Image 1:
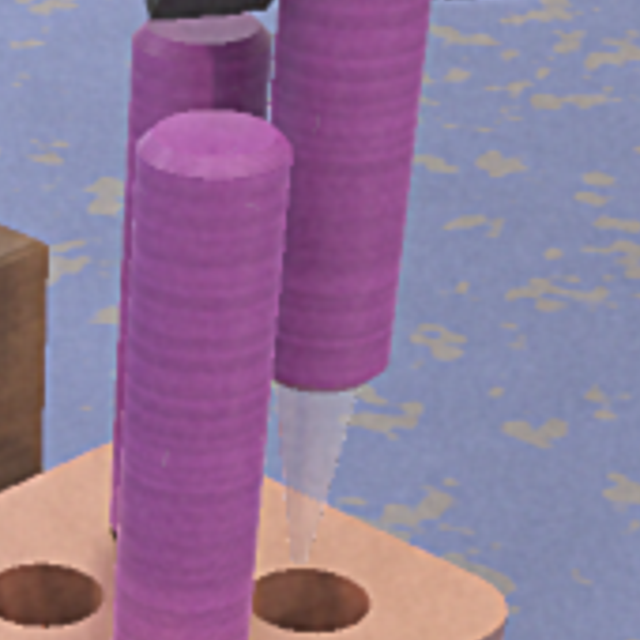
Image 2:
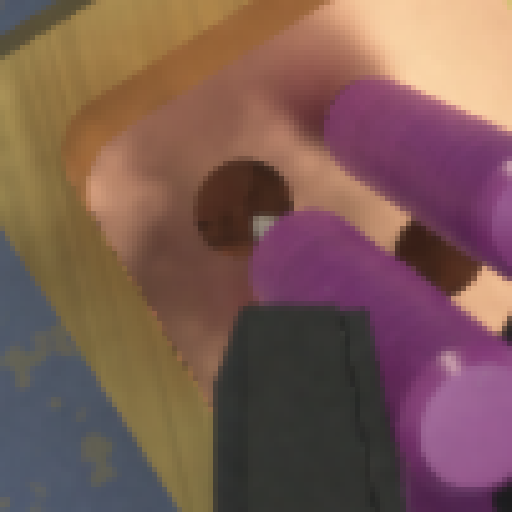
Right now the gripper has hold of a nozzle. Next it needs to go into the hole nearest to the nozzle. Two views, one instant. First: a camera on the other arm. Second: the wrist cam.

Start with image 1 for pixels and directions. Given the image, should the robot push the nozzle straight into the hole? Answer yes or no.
Yes. It's lined up and straight, so guide it straight in.
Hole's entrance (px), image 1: (307, 600)
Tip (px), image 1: (299, 560)
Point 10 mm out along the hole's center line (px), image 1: (319, 483)
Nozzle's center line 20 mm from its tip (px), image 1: (323, 314)
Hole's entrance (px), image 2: (243, 208)
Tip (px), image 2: (259, 222)
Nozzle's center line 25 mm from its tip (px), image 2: (336, 293)
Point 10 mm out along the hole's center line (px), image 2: (270, 232)
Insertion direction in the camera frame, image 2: [0.00, -0.23, 0.97]
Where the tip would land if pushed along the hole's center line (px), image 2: (251, 215)
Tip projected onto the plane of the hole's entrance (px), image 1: (295, 596)
